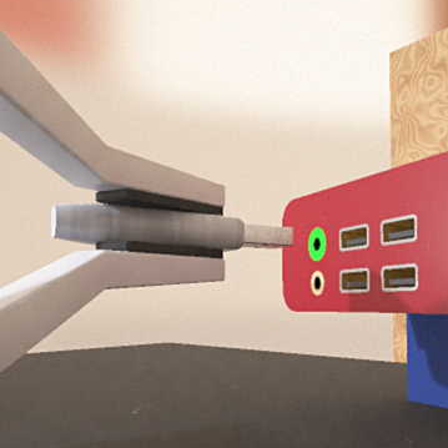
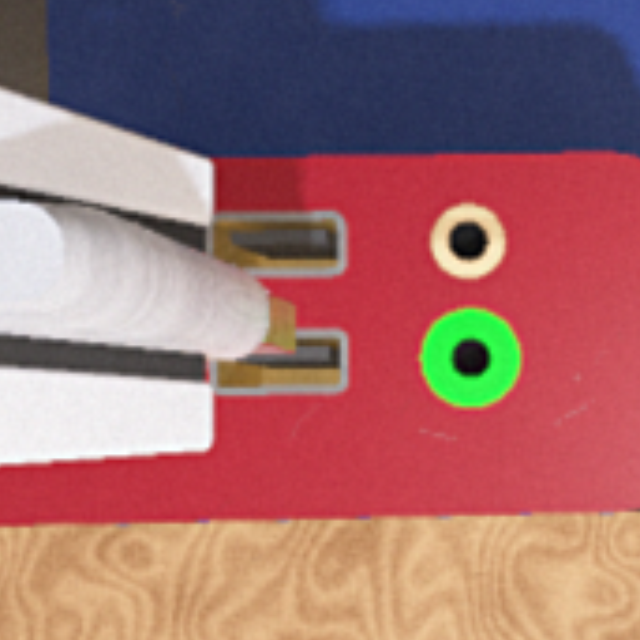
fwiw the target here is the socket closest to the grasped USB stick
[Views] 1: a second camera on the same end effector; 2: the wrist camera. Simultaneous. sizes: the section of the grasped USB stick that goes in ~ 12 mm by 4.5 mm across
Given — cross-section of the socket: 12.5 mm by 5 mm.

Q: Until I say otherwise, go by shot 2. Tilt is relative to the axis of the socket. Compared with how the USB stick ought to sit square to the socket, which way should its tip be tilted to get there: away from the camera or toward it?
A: Toward it
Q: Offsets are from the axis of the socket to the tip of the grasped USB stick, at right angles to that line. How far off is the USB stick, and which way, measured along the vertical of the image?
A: 2 mm toward the top
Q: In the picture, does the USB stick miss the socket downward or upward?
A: It misses upward in the picture.
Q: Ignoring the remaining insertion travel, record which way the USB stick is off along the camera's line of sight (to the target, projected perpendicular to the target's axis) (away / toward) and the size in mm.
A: Toward, 2 mm
